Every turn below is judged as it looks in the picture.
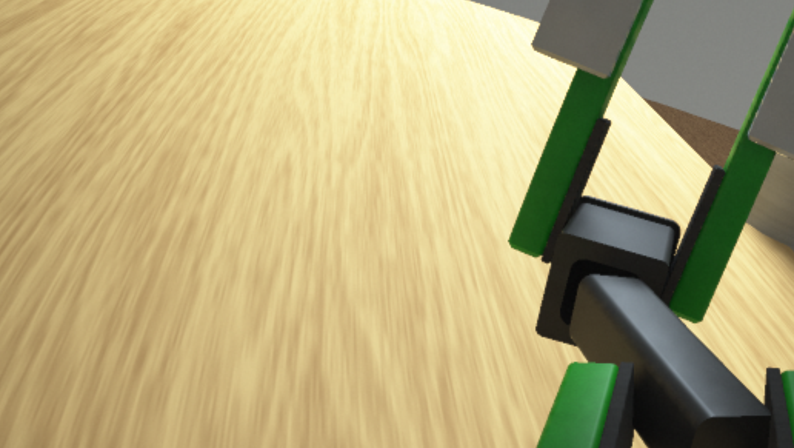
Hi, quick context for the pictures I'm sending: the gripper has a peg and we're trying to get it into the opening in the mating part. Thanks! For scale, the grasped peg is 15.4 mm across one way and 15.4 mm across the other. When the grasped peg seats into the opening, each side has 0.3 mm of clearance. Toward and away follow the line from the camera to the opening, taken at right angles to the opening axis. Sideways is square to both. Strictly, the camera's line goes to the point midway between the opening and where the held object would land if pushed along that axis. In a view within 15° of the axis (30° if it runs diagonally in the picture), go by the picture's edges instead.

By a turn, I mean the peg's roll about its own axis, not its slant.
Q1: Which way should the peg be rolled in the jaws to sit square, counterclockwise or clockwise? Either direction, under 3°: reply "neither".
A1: counterclockwise
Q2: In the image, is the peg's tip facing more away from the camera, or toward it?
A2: away
